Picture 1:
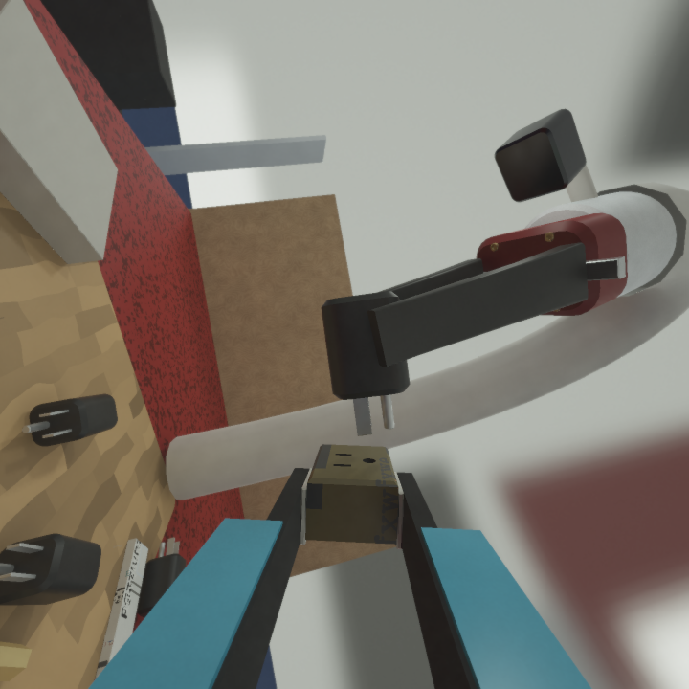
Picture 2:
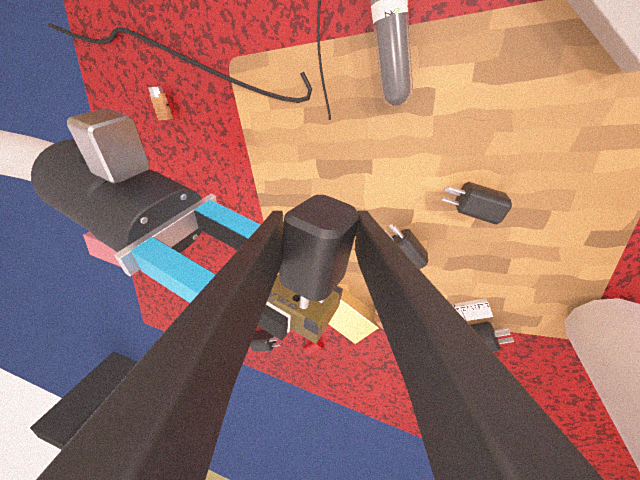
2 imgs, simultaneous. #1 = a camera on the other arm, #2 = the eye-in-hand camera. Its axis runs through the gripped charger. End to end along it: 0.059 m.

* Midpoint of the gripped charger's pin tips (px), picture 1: (376, 429)
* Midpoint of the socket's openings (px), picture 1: (355, 460)
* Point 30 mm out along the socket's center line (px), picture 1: (357, 388)
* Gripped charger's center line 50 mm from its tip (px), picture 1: (362, 318)
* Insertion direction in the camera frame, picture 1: [-0.03, 1.00, 0.01]
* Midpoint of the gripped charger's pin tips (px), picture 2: (309, 299)
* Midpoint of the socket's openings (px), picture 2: (301, 291)
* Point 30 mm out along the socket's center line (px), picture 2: (303, 259)
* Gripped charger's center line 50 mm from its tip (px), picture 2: (321, 227)
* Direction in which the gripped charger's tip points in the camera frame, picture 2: [-0.14, 0.81, 0.57]
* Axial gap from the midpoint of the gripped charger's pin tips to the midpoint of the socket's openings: 10 mm
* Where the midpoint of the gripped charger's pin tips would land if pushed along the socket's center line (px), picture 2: (308, 309)
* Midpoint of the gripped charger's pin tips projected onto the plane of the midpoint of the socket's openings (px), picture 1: (375, 452)
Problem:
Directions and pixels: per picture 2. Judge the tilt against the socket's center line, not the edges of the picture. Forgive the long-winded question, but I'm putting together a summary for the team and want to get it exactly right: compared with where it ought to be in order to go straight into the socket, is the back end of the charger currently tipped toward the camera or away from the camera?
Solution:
Away
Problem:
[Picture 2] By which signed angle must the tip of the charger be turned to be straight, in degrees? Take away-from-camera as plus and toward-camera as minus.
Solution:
+9°
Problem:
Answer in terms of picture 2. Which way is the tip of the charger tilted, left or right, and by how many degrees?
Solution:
Left, 3 degrees
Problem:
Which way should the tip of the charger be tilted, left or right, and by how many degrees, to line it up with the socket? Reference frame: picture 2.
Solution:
Right, 3 degrees
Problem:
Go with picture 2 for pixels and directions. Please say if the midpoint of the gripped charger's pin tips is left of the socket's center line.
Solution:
No
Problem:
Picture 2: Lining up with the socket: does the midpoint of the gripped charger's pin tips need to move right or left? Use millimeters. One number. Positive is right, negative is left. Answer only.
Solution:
-5
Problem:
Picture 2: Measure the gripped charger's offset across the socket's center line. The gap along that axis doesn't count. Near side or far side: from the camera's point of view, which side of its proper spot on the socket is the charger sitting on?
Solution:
Near side
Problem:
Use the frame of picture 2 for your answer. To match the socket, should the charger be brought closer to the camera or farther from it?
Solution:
Farther
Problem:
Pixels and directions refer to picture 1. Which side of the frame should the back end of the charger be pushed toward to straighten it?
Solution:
Right
